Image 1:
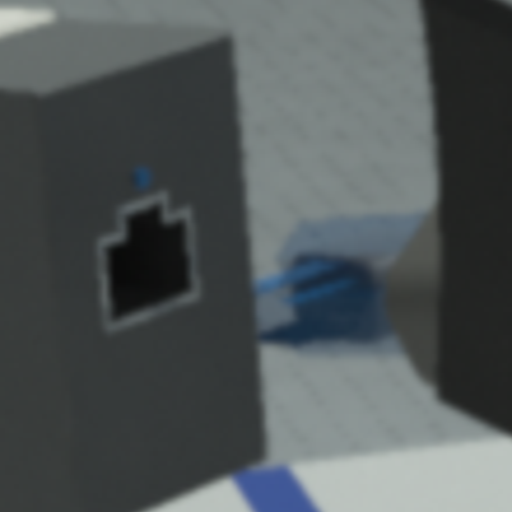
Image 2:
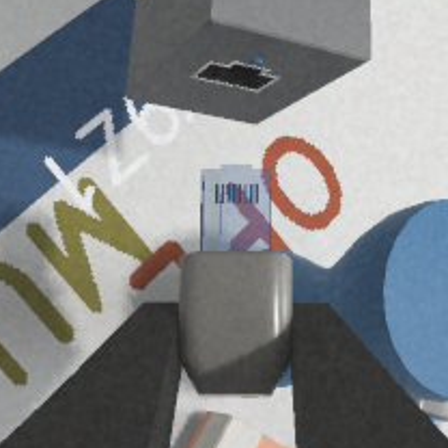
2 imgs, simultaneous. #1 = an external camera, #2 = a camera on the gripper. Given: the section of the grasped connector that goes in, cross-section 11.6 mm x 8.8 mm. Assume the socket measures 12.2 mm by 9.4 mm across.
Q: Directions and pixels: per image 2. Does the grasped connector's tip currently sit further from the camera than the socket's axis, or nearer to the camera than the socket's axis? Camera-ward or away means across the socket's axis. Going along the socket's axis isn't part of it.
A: further
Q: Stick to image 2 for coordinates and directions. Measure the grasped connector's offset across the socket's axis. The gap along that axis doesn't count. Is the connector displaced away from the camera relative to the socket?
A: Yes
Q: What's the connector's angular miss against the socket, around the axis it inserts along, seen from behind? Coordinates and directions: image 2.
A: 27 degrees counterclockwise
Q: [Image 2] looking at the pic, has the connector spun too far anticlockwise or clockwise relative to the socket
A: anticlockwise
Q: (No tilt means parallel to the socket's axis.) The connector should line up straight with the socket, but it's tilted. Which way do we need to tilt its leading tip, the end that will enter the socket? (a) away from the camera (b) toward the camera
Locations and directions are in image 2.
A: b
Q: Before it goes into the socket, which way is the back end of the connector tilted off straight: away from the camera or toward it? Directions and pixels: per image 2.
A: The back end is tilted 5° toward the camera.
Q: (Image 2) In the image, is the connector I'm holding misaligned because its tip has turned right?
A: No
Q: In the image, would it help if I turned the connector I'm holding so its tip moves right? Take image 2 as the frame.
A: Yes
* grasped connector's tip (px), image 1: (310, 286)
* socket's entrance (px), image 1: (148, 269)
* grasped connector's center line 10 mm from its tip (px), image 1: (399, 284)
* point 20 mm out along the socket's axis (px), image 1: (323, 286)
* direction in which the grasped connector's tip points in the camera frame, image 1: [-0.77, -0.04, 0.63]
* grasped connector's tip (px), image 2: (236, 174)
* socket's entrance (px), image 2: (234, 77)
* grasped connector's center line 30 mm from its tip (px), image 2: (235, 350)
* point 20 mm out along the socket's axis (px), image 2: (228, 188)
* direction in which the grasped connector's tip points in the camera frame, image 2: [0.00, -0.94, 0.34]
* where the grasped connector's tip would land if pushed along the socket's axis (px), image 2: (241, 80)
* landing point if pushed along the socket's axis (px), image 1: (160, 272)
